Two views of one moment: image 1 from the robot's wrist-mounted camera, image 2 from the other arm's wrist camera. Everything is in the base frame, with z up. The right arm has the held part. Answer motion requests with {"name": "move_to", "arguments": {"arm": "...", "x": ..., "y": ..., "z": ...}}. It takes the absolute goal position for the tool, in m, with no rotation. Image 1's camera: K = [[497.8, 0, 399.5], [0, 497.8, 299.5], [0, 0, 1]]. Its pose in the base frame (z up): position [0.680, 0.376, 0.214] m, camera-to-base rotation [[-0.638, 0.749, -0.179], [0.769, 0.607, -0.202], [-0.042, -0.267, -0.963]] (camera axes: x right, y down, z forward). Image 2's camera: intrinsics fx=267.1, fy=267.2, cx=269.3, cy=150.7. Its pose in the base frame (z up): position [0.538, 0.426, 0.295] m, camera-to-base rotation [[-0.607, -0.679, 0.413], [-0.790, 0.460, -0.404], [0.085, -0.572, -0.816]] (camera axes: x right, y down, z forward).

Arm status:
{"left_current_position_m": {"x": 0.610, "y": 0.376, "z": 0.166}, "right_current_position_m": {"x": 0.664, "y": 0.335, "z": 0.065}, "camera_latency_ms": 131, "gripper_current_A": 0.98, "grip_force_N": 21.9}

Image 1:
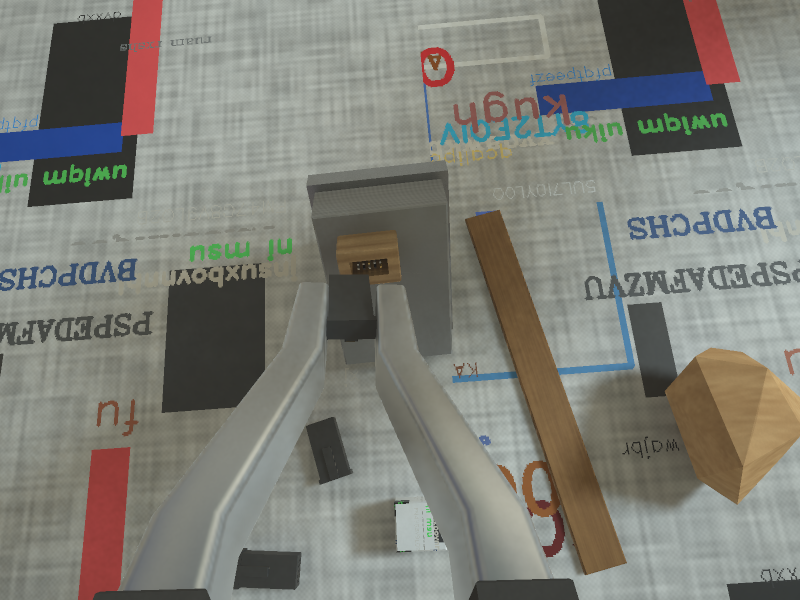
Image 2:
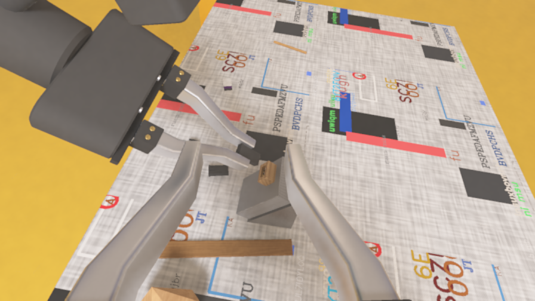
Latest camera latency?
131 ms
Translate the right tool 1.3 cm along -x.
{"name": "move_to", "arguments": {"arm": "right", "x": 0.651, "y": 0.335, "z": 0.065}}
